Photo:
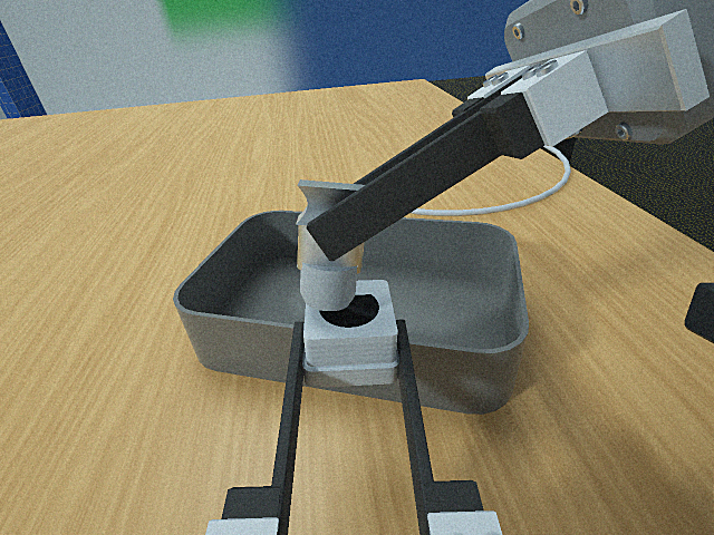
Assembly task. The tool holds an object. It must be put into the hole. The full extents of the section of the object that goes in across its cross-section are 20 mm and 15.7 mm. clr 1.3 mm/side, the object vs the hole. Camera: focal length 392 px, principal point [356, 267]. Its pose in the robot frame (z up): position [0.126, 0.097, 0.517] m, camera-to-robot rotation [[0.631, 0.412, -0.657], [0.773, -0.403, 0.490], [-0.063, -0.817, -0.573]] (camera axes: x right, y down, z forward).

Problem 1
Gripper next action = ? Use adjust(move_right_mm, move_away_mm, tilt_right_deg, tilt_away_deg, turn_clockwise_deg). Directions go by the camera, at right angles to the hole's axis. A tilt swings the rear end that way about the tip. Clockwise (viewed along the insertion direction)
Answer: adjust(8.0, 1.3, -6, -13, 0)
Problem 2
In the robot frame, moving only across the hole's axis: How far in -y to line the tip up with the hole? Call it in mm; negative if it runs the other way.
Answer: -7.3
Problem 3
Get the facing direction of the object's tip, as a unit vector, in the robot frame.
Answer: [0.10, -0.27, -0.96]
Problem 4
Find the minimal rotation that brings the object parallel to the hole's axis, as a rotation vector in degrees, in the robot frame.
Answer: [13, 7, -1]
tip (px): [327, 300]
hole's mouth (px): [349, 306]
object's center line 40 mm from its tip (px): [334, 191]
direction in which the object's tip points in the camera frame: [-0.09, 0.93, 0.35]
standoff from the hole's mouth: 4.3 mm
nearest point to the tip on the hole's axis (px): [348, 297]
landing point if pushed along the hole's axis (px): [327, 310]
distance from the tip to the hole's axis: 8.1 mm
